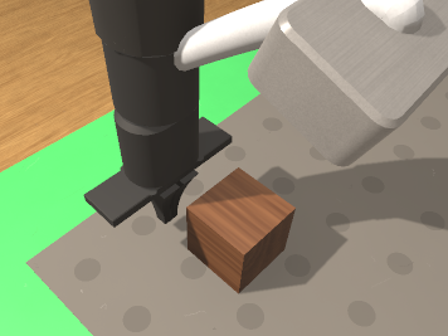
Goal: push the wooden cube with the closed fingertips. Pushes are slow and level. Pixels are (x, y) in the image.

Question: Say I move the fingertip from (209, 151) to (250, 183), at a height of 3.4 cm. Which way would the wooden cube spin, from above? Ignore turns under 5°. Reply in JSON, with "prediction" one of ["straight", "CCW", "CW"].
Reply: {"prediction": "CW"}
